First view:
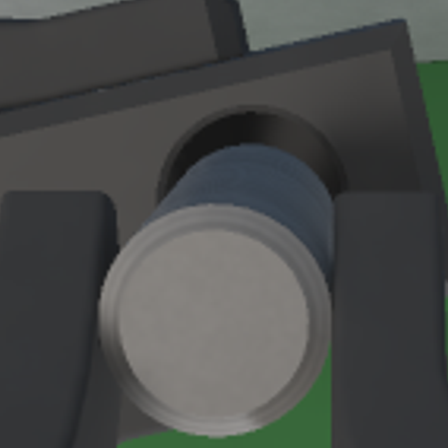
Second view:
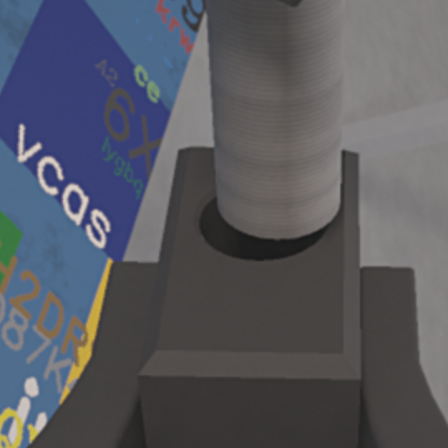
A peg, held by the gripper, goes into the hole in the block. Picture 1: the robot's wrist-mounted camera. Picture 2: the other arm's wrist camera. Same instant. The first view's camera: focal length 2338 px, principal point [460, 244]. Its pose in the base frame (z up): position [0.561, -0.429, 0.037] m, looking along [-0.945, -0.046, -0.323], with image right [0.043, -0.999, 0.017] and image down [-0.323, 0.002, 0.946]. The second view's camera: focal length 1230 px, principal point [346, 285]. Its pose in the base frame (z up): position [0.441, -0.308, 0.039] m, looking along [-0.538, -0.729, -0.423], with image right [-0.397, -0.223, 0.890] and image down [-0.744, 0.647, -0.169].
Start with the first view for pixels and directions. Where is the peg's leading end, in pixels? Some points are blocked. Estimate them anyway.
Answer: [251, 229]
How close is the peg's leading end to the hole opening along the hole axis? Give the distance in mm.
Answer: 1.7 mm
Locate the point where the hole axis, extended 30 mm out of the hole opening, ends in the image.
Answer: [236, 240]
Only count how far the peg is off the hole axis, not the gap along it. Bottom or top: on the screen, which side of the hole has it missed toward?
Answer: bottom
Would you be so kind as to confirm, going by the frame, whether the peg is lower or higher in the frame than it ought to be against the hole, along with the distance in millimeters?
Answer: Lower, 2.2 mm
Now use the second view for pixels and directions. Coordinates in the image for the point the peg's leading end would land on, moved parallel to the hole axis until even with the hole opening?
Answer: [279, 219]
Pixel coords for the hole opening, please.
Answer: [261, 216]
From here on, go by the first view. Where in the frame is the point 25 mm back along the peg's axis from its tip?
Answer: [237, 265]
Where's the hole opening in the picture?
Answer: [253, 201]
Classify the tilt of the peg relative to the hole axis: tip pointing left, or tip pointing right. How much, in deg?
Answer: 0.0°
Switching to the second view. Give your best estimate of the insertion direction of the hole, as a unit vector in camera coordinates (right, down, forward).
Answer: [-0.02, 0.74, 0.67]
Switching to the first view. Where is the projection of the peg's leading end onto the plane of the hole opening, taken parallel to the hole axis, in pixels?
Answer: [252, 227]
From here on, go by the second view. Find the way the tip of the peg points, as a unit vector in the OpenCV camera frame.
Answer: [-0.02, 0.74, 0.67]
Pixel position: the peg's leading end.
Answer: [278, 209]
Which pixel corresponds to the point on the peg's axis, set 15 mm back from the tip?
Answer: [277, 105]
